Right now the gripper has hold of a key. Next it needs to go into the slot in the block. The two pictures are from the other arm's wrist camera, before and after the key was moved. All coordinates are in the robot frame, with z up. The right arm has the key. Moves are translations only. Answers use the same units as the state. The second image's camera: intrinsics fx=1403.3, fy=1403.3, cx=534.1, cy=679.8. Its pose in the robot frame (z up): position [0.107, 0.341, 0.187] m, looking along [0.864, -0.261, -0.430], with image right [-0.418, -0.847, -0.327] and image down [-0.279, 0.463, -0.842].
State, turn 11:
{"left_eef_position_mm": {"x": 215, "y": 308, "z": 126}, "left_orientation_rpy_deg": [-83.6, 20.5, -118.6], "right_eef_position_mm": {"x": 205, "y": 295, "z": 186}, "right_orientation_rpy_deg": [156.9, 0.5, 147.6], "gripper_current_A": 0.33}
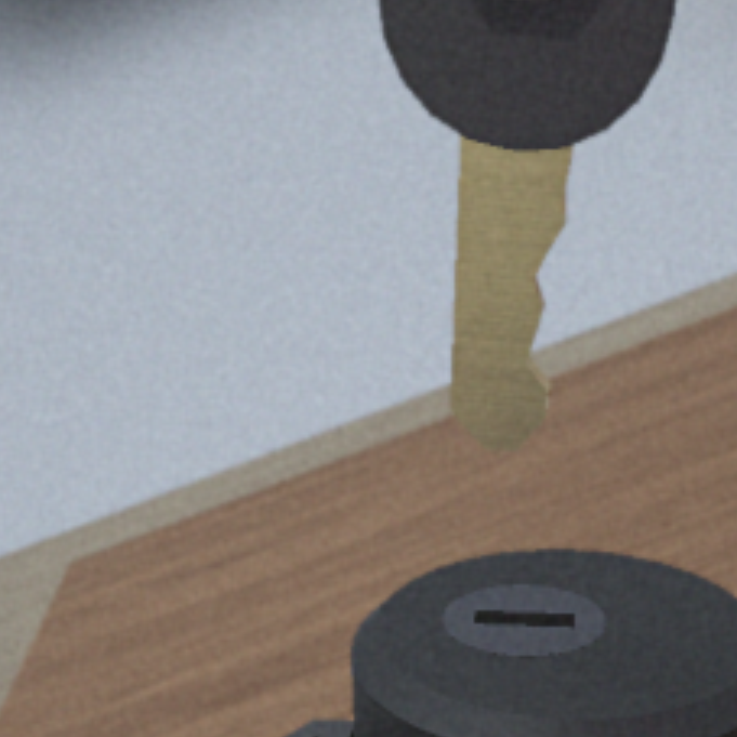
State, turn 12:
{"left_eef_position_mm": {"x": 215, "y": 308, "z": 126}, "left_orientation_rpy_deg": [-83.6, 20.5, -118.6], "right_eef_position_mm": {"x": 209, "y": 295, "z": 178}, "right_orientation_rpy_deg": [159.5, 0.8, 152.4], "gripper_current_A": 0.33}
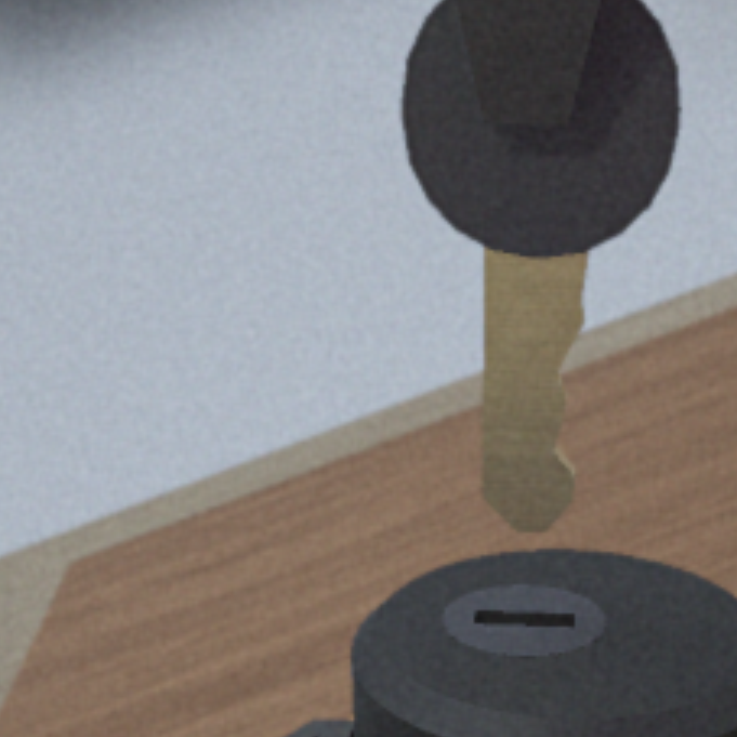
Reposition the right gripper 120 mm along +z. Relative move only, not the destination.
{"x": 0, "y": 0, "z": 120}
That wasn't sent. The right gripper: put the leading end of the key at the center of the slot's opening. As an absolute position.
{"x": 209, "y": 298, "z": 171}
